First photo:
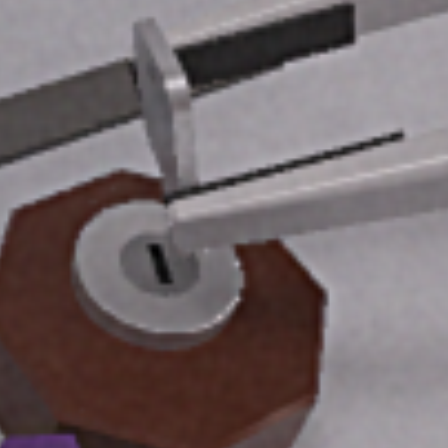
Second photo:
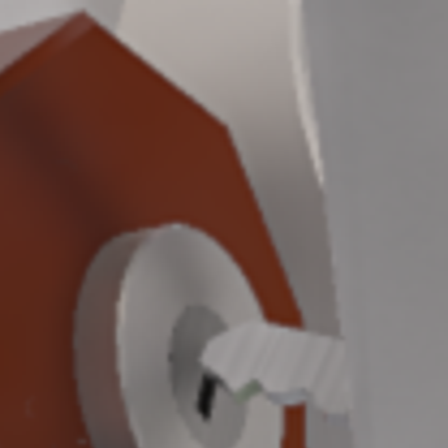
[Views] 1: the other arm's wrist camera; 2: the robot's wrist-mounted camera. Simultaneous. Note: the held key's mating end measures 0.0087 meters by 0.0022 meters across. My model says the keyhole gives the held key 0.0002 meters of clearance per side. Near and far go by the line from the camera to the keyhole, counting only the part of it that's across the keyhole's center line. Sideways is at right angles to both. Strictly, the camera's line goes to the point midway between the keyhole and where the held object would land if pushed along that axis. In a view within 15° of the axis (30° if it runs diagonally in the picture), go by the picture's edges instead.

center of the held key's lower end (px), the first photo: (179, 257)
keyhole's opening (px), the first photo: (160, 263)
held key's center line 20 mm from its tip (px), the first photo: (170, 165)
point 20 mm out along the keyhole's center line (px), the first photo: (187, 186)
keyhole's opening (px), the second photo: (210, 379)
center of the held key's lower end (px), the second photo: (207, 356)
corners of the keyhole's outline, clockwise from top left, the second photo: (212, 334), (224, 351), (207, 424), (194, 409)
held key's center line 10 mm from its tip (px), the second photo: (303, 377)
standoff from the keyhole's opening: 1.6 mm
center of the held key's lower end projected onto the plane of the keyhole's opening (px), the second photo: (193, 359)
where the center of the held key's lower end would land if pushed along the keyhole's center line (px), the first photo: (177, 263)
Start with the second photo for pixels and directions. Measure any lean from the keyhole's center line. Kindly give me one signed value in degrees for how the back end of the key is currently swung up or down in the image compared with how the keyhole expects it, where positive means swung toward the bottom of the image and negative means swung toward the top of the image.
+20°
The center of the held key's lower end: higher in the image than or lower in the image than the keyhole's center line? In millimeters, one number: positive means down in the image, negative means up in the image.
-2.2
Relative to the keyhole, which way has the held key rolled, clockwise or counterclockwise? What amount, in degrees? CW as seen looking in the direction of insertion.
0 degrees
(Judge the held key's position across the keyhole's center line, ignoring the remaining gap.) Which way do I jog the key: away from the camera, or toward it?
away
